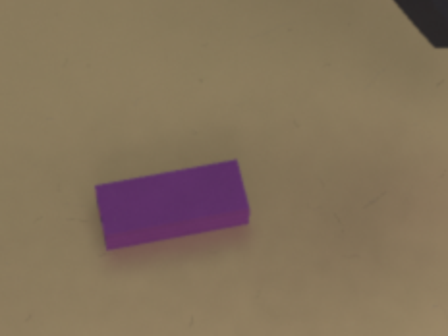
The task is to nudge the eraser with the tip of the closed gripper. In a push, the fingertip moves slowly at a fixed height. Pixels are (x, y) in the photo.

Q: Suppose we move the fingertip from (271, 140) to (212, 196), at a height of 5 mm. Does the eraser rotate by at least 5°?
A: Yes
